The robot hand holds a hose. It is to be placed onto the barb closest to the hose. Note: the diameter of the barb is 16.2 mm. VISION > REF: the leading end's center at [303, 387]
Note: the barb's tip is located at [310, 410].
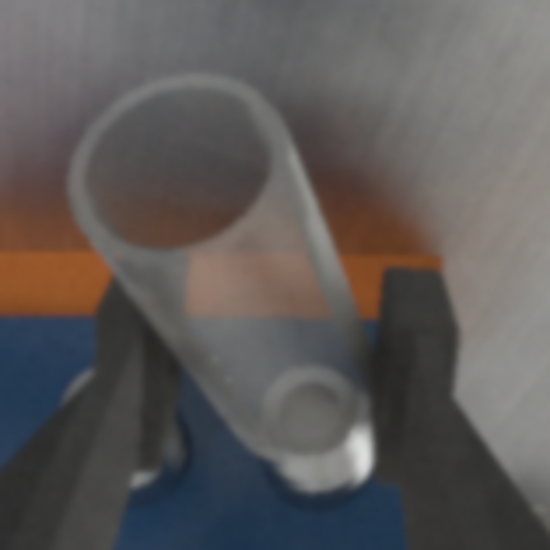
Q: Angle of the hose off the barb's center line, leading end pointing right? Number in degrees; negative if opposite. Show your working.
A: Leading end at [303, 387]
50 mm back along its center line: [180, 170]
If it were straight, that would be at [253, 156]
The difference has a component of 74.4 px left
At about 11.74 px/mm, that's 74.4 / 11.74 = 6.3 mm
Its back end leans asin(6.3 / 50) = 7° that way, so its leading end points right
So: +7

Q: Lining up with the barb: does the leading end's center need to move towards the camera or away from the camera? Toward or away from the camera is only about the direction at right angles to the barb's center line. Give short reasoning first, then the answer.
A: Leading end at [303, 387], barb at [310, 410]
Gap along the axis ≈ 11.2 mm
Pushed straight on, it lands at [310, 421]
Its miss has a component of 11.5 px towards the camera
Scale that way ≈ 7.16 px/mm
Offset = 11.5 / 7.16 = 1.6 mm
So: away
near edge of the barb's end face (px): [319, 454]
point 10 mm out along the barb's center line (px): [303, 379]
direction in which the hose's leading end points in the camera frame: [0.11, 0.49, 0.87]
